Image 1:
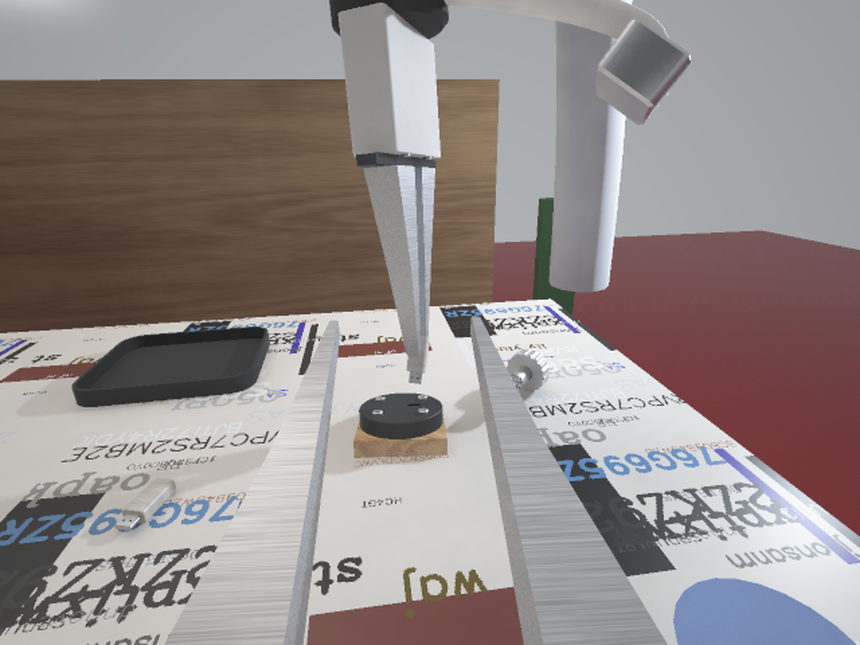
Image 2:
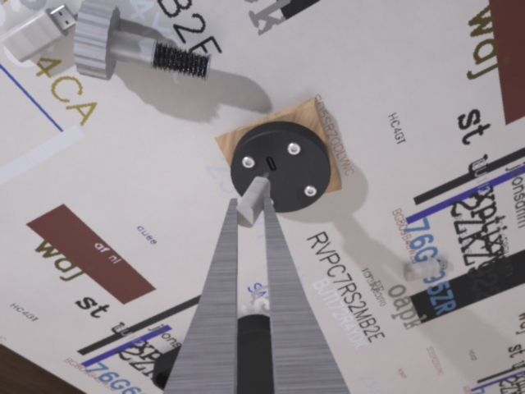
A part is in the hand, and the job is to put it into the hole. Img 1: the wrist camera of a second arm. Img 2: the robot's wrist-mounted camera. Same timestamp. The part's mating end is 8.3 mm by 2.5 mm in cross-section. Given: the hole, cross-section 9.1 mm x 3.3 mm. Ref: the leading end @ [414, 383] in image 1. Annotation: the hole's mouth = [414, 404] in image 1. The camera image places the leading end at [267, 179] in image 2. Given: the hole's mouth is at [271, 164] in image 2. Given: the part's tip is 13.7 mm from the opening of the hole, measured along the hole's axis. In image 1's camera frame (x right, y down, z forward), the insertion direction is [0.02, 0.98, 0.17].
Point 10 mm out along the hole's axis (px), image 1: [413, 389]
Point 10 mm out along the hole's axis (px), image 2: [270, 175]
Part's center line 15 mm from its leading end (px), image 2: [256, 197]
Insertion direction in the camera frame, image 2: [0.05, -0.63, 0.78]
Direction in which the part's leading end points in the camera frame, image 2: [0.32, -0.56, 0.77]
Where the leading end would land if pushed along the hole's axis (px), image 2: [268, 163]
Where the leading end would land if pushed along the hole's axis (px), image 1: [415, 404]
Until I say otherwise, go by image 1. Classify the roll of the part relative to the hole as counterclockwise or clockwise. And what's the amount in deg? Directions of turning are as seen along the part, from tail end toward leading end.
21° clockwise
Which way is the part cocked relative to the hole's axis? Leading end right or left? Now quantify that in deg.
8° left
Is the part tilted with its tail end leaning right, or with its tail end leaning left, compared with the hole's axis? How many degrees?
8° right
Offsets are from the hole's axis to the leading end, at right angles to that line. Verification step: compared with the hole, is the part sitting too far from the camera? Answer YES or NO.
YES
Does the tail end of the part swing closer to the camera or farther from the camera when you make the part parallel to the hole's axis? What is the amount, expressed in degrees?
14° closer
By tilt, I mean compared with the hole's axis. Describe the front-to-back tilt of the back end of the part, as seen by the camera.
Leaning away from the camera
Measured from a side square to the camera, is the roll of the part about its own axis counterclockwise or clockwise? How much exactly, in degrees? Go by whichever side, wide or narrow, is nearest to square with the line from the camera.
Can't tell exactly from this view: probably between 32° clockwise and 15° counterclockwise. I'd look again from closer, or from another side.
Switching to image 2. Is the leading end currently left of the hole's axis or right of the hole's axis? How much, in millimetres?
1.4 mm left
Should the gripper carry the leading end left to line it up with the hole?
No
